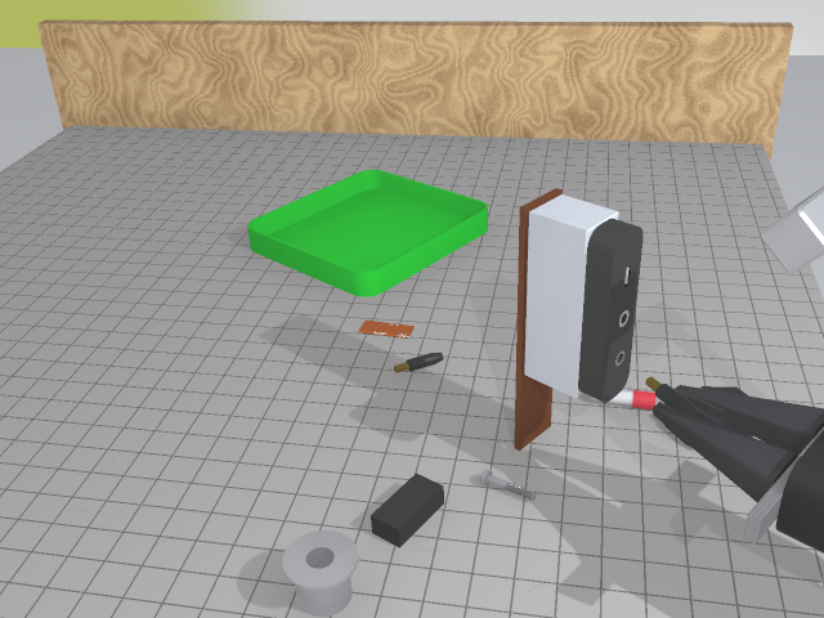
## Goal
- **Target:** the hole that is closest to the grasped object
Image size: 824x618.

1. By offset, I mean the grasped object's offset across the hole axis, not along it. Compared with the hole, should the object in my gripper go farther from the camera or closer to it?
It should go farther from the camera.
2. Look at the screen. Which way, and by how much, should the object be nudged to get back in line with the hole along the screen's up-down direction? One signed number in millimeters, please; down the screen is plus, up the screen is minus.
-5.1 mm
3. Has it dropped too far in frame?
Yes
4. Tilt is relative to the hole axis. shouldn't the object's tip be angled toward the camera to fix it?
yes
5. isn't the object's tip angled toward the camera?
no
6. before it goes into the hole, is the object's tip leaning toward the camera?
no
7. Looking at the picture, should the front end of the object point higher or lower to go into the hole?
lower
